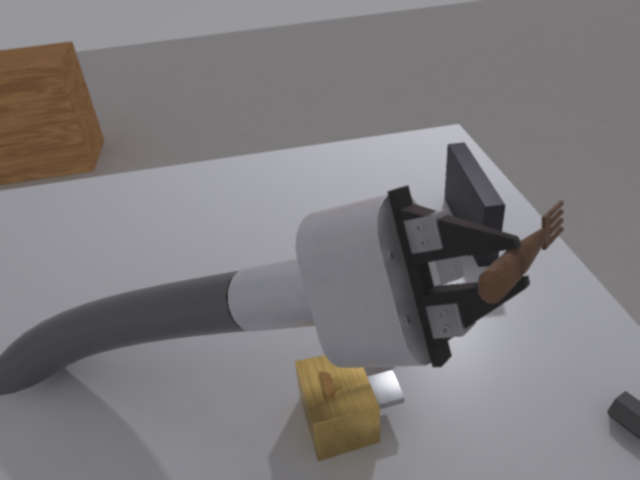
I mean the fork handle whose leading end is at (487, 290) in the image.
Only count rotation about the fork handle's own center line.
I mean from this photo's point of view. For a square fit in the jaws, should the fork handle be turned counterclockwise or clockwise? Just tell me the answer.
counterclockwise
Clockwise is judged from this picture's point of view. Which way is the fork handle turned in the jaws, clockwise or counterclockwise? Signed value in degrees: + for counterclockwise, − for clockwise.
-14
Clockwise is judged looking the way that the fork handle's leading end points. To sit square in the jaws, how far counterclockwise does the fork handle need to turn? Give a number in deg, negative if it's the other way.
-14
